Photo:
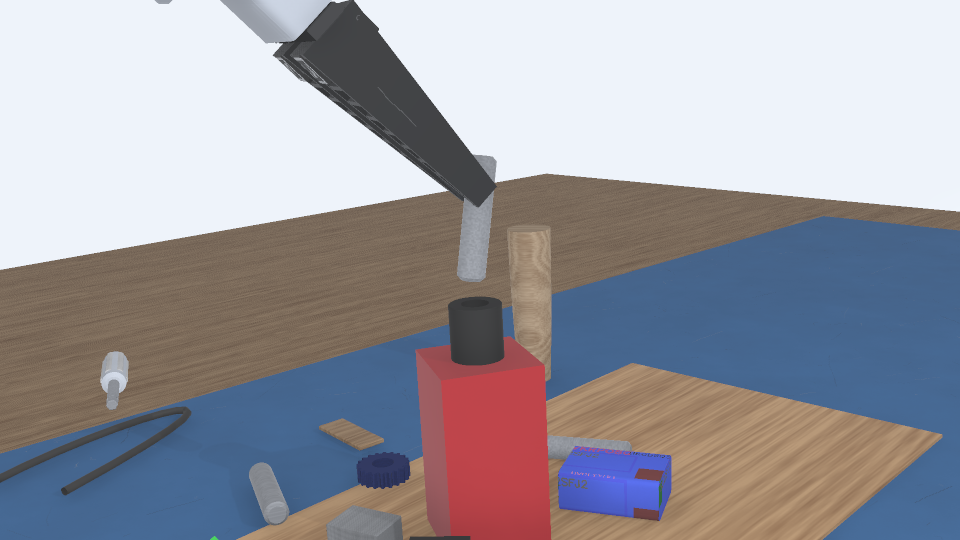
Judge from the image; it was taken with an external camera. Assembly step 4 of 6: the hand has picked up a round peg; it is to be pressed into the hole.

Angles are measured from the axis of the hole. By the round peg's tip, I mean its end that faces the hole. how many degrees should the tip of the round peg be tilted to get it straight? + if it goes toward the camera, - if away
-3°
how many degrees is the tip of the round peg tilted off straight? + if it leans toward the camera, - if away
+3°
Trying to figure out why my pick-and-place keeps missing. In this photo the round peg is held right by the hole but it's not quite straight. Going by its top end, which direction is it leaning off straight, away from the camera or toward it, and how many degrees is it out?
Away from the camera, 3°
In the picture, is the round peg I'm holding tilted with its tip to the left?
Yes
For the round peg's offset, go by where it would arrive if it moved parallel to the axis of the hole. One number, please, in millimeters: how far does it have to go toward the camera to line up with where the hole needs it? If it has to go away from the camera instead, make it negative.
-6.0 mm
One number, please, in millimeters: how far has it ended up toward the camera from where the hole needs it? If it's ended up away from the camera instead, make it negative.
+6.0 mm
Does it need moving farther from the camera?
Yes.
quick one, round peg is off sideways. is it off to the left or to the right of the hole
to the left
